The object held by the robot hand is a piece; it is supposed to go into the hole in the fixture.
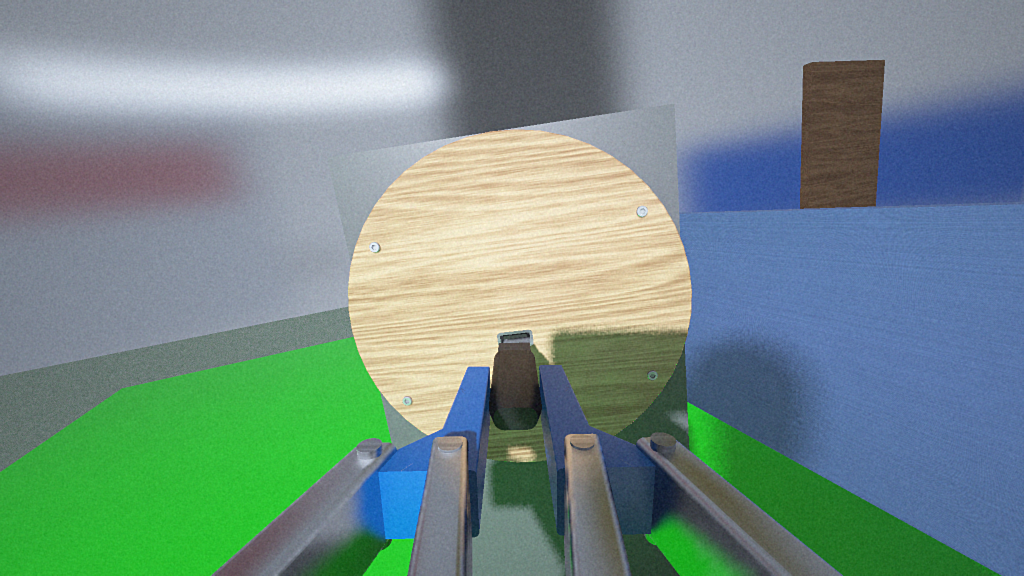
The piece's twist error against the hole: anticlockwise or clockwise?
The twist error is clockwise.
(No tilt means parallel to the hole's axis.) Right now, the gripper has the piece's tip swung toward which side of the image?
Left
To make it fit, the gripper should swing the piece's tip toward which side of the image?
Right
